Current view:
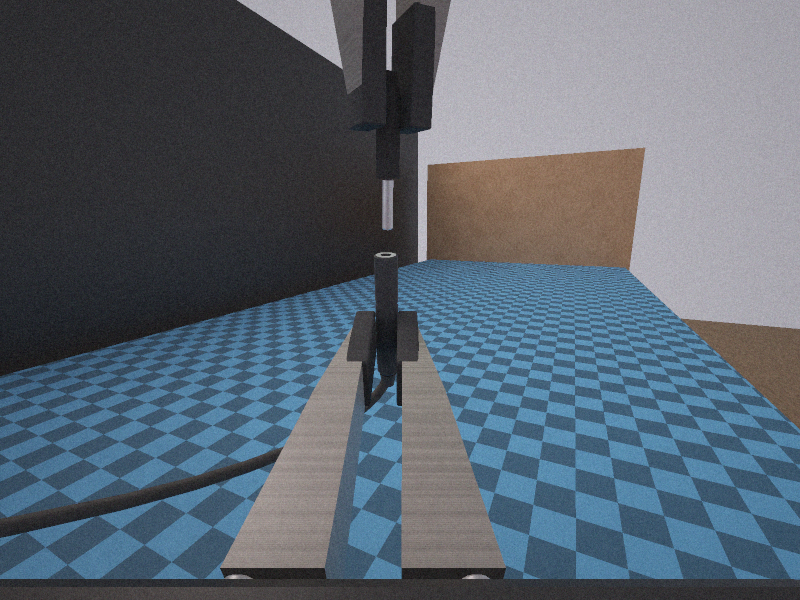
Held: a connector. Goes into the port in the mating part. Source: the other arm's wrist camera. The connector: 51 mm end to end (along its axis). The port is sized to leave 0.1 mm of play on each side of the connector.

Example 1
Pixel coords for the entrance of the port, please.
[385, 254]

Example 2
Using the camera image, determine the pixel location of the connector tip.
[387, 229]

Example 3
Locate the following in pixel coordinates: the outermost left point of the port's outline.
[380, 254]

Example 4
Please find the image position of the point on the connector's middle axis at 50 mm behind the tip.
[388, 74]

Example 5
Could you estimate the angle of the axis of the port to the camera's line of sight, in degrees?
76 deg

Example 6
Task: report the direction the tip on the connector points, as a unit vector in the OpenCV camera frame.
[-0.02, 0.95, 0.33]

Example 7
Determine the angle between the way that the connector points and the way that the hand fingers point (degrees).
0 deg

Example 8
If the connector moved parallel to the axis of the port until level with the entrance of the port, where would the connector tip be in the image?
[387, 254]

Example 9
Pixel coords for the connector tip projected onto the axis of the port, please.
[385, 230]

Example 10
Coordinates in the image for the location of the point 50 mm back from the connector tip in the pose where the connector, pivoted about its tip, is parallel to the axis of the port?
[384, 72]

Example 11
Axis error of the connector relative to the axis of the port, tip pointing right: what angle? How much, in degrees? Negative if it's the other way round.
-1

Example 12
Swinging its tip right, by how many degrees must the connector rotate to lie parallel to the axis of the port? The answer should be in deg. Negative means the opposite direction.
1

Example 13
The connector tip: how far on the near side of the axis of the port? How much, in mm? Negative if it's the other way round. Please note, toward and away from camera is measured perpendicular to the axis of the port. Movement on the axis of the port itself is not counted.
-0.7

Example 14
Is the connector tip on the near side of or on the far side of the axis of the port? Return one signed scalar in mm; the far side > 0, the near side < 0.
0.7

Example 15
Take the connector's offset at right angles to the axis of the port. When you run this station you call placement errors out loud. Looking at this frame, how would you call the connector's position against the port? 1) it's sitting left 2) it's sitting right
2

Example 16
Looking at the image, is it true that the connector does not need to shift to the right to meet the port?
Yes

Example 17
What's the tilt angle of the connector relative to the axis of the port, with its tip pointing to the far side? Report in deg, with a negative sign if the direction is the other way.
-2

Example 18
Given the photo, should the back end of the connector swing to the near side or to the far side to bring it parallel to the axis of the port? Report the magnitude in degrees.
near side, 2 deg
